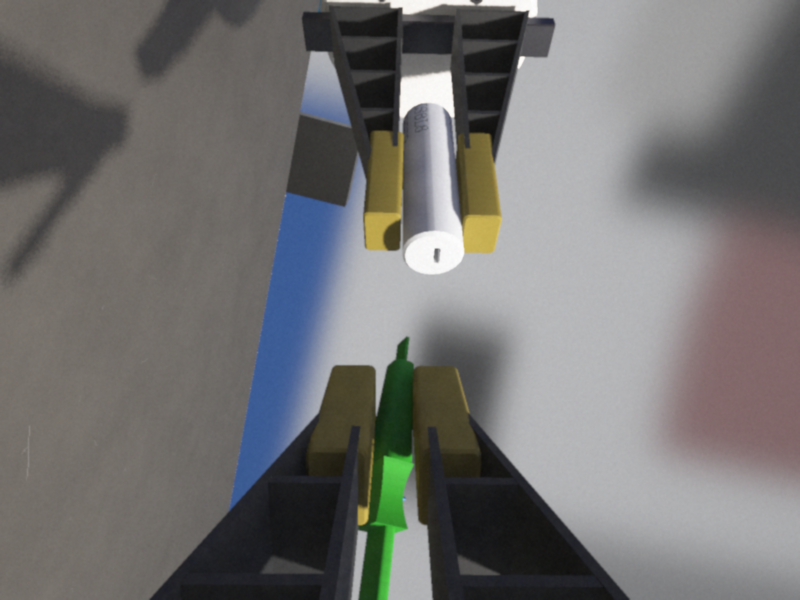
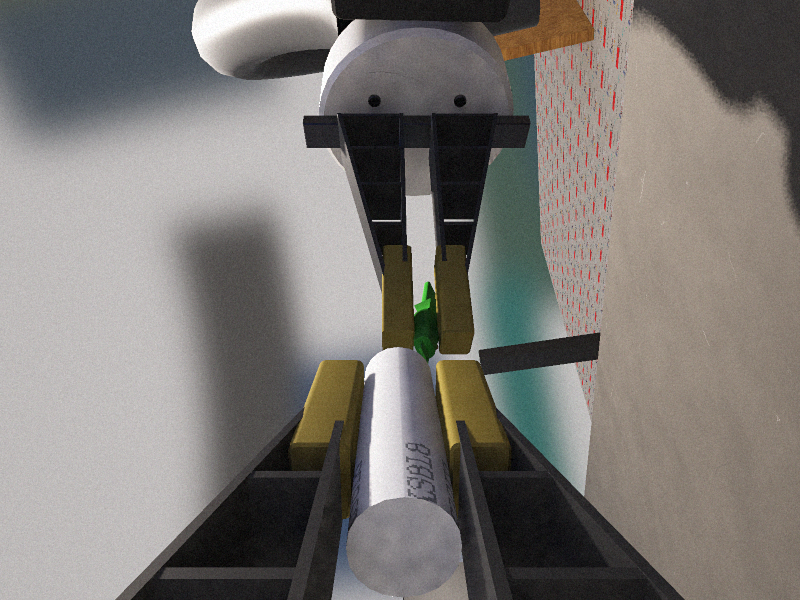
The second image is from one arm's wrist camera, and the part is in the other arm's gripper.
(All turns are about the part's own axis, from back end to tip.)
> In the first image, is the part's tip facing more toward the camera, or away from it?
Away
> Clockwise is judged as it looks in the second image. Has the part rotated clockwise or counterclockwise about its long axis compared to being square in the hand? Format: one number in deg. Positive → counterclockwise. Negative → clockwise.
25.7
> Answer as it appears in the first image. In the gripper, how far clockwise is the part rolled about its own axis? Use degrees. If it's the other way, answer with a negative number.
25.7
